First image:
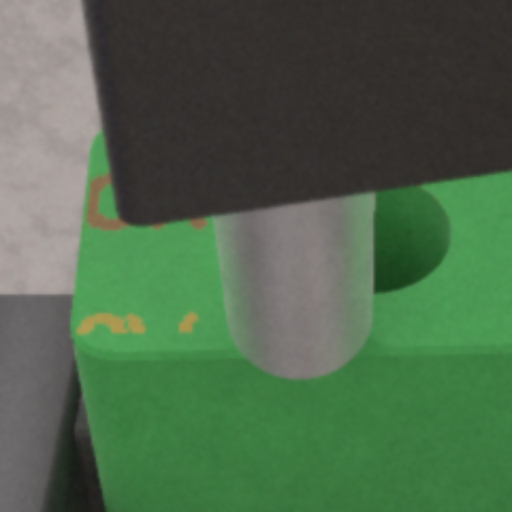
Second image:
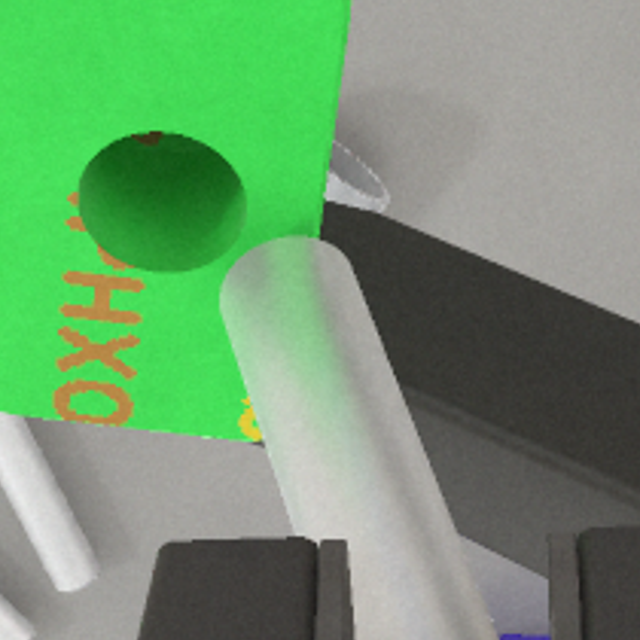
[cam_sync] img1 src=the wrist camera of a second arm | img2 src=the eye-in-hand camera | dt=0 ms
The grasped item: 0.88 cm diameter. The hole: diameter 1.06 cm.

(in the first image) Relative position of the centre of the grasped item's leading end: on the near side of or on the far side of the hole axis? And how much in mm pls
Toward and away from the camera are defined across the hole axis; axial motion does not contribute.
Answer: 8 mm to the near side
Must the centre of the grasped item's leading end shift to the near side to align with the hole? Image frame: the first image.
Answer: No
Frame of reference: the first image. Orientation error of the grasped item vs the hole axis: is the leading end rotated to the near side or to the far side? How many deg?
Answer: 14.6° to the far side
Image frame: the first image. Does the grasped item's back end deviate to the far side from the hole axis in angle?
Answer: No
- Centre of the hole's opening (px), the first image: [369, 232]
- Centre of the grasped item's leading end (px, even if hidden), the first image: [300, 319]
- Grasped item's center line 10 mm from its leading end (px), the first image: [295, 240]
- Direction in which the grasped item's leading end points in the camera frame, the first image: [-0.02, 0.44, 0.90]
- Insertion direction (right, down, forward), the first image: [0.00, 0.65, 0.76]
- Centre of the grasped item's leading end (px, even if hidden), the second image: [284, 284]
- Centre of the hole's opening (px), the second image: [162, 203]
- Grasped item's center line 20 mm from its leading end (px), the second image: [358, 486]
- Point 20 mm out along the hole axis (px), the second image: [137, 402]
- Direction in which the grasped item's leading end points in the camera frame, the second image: [-0.28, -0.67, 0.69]
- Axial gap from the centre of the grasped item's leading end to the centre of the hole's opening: 1 mm
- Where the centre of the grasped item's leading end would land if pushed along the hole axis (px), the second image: [284, 275]
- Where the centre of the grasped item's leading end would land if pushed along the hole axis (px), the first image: [300, 330]
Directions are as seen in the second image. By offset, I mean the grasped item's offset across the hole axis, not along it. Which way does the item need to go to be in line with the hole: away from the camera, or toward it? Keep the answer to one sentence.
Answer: It needs to go toward the camera.
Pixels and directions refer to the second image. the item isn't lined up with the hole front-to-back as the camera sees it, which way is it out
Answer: back, away from the camera
